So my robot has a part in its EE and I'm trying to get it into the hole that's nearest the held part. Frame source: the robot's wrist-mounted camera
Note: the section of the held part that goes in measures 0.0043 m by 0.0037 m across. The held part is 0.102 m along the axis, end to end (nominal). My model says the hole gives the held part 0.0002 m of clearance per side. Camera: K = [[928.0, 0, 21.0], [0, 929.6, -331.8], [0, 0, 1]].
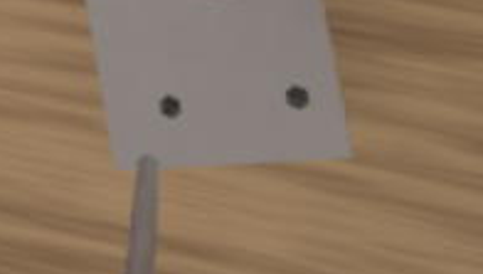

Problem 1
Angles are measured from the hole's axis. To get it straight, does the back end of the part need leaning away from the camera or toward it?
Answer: Toward the camera

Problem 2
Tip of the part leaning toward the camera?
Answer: Yes

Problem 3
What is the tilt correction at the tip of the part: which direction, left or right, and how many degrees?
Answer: Right, 7°
